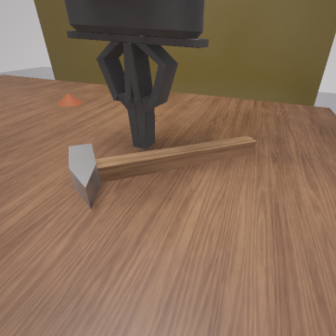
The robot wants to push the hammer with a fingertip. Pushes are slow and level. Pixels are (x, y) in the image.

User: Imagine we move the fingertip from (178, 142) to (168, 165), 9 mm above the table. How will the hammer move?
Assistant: It slides, and turns clockwise by about 25° (seen from above).
